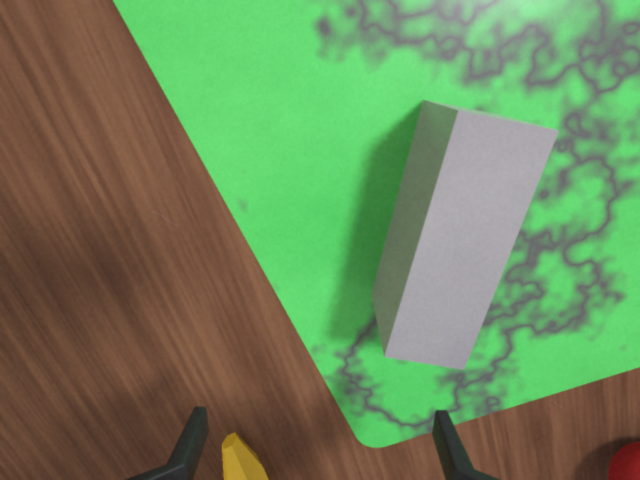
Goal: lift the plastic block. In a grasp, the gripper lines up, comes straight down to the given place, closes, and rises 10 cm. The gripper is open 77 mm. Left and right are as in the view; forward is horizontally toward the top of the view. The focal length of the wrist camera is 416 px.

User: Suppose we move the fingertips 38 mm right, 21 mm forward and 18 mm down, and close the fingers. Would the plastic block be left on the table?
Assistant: No

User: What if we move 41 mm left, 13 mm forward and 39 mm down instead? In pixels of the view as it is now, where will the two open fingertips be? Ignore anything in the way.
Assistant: (132, 323) and (316, 326)

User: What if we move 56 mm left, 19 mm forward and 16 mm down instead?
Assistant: (59, 344) and (271, 347)

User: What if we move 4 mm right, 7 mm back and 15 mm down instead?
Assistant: (231, 402) and (433, 405)

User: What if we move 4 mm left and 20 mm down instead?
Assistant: (212, 379) and (411, 382)

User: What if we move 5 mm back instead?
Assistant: (209, 431) and (431, 434)

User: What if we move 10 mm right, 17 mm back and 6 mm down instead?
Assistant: (245, 442) and (452, 445)
